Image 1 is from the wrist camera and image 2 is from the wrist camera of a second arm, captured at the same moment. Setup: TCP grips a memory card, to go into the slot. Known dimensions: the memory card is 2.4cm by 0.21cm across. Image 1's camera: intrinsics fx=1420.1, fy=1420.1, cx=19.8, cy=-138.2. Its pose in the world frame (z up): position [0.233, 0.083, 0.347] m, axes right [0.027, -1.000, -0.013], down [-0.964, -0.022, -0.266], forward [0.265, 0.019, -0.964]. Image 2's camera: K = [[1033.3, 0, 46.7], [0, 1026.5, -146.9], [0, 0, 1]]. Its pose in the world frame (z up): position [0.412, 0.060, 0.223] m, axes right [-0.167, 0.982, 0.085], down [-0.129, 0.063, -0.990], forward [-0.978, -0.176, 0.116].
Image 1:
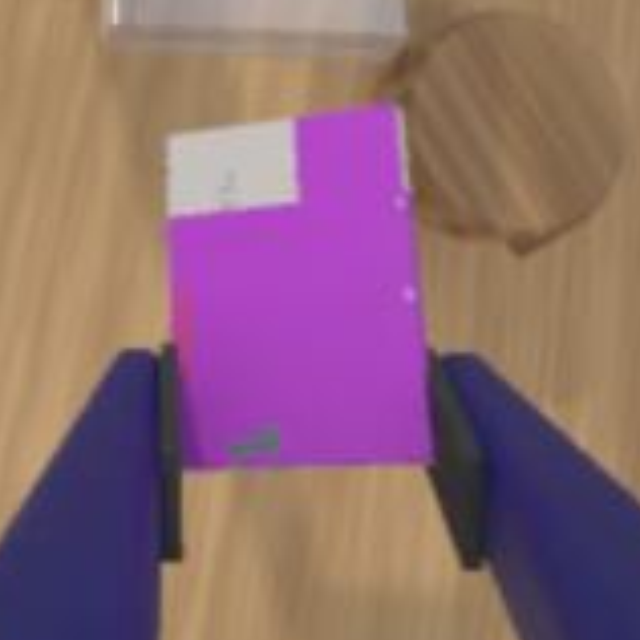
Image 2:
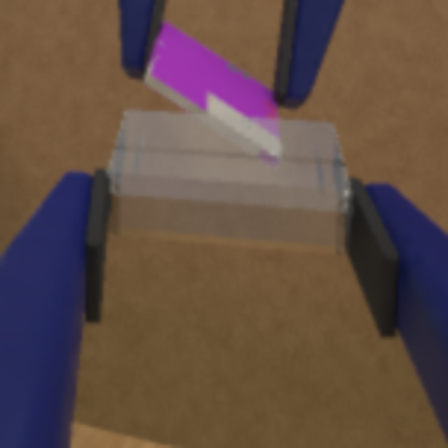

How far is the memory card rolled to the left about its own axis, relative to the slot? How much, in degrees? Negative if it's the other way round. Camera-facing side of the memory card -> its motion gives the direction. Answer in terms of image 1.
31.8
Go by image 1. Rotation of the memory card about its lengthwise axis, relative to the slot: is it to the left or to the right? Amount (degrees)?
Left, 31.8°
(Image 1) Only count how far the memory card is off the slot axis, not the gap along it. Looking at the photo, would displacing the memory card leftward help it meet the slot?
Yes
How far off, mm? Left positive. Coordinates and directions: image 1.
-2.4 mm
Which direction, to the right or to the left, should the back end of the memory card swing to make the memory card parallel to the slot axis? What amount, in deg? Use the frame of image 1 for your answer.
Left, 0.1°
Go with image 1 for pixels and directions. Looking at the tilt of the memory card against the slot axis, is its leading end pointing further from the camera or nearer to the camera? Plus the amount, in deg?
Further, 0.1°
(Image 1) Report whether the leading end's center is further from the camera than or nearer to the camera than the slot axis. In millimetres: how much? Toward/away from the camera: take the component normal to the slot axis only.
Further, 0.5 mm
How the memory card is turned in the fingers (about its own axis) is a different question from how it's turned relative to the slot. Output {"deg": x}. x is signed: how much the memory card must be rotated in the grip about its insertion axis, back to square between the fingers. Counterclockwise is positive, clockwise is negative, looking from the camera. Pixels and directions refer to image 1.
{"deg": -23.8}
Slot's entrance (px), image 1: (251, 43)
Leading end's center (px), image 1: (280, 122)
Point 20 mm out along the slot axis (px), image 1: (262, 238)
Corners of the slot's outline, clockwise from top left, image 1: (132, 33), (376, 43), (368, 54), (129, 44)
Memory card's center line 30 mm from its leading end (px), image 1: (300, 443)
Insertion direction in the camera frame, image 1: [0.03, -0.88, 0.48]
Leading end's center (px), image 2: (212, 121)
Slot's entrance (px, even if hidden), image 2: (227, 143)
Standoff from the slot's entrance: 8.3 mm
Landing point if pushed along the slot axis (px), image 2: (211, 141)
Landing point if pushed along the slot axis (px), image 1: (275, 44)
